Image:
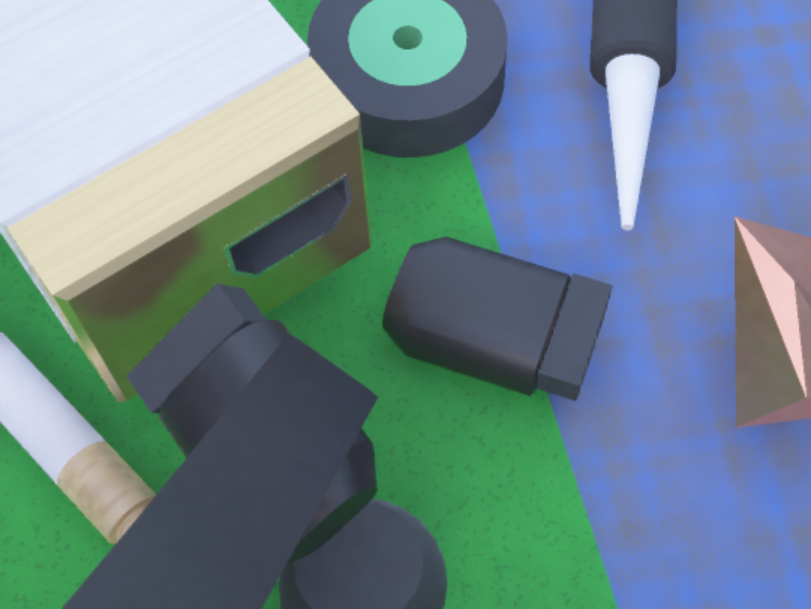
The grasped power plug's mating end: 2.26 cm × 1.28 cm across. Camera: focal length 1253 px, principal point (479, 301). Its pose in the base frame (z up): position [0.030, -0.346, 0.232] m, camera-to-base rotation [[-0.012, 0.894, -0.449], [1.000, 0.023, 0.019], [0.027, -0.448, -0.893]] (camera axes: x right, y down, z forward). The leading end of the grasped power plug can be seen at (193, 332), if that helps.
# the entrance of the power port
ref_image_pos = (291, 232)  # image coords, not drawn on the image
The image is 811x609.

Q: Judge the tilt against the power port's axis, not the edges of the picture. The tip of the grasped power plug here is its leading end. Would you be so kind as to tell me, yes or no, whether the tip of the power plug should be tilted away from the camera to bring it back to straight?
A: Yes
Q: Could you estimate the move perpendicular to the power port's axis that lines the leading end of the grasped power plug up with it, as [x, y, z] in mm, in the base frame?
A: [-14.5, 18.8, -0.5]
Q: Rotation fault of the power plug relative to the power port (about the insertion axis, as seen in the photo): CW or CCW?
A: CCW
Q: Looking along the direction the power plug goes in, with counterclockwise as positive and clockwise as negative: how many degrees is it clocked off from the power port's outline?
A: 31°
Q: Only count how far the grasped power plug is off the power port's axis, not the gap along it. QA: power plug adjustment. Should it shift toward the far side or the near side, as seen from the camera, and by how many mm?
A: Far side, 4.4 mm
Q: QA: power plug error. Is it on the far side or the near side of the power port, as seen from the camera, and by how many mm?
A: Near side, 4.4 mm
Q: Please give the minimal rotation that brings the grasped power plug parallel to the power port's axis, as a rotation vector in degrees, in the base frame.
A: [1, -2, 0]
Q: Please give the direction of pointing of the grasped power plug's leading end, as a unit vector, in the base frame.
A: [-0.79, -0.61, 0.04]
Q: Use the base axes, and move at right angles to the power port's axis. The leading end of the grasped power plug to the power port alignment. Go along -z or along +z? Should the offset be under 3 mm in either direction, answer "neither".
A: neither
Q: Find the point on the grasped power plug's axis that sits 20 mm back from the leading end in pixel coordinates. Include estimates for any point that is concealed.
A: (259, 423)
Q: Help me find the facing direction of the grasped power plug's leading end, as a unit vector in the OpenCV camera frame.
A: [-0.60, -0.73, 0.31]
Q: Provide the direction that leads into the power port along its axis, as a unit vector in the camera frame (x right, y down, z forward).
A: [-0.60, -0.72, 0.34]
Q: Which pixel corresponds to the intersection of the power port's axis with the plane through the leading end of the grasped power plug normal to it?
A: (312, 259)
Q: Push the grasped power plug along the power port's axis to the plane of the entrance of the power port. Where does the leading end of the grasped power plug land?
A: (172, 303)
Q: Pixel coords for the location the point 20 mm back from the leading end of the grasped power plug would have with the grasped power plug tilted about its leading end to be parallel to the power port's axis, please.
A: (258, 422)
